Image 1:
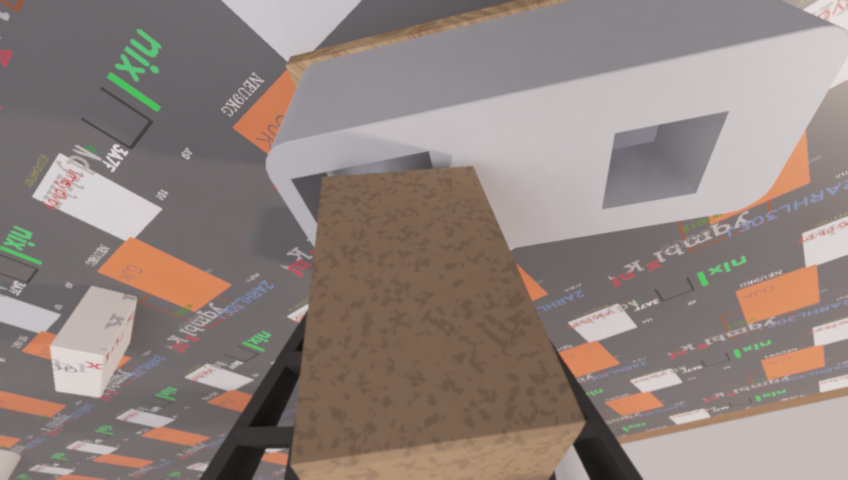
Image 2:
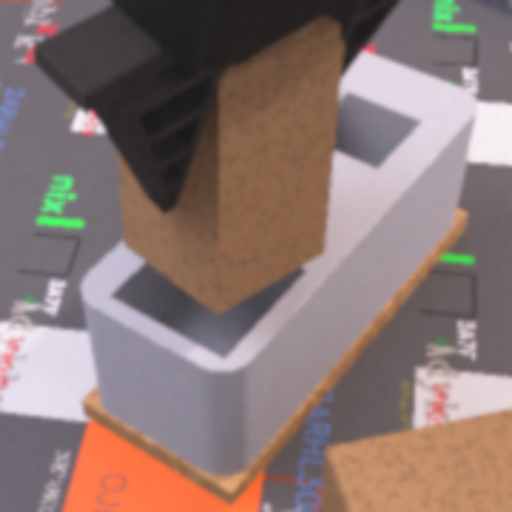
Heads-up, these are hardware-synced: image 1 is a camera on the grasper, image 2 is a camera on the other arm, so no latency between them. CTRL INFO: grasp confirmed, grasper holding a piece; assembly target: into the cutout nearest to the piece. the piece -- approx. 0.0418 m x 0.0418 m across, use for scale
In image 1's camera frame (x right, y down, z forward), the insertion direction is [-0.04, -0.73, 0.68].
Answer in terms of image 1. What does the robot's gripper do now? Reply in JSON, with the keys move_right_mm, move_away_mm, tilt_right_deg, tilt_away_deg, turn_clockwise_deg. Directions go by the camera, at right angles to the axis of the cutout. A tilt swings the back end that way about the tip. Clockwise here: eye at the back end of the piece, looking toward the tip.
{"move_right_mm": -7.4, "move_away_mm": 2.3, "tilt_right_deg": -5, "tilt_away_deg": 5, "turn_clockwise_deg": -12}
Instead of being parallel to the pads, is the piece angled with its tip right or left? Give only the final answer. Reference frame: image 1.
left
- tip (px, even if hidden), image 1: [402, 226]
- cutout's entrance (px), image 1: [379, 216]
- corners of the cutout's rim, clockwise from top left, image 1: [290, 179], [428, 150], [452, 247], [341, 266]
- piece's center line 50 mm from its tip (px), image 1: [423, 373]
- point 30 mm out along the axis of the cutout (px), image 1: [374, 291]
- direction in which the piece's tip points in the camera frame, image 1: [-0.13, -0.67, 0.73]
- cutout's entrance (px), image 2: [208, 283]
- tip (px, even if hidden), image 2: [223, 252]
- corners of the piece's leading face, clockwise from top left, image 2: [129, 248], [228, 197], [319, 255], [217, 314]
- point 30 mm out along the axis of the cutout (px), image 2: [206, 208]
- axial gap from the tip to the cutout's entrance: 6.7 mm
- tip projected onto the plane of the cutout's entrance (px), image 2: [223, 267]
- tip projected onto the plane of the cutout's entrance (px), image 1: [402, 212]
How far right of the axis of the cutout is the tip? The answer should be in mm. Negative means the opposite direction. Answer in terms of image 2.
4.7
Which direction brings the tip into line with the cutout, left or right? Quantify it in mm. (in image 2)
left, 4.7 mm
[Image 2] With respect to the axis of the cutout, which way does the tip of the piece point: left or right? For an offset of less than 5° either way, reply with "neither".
neither
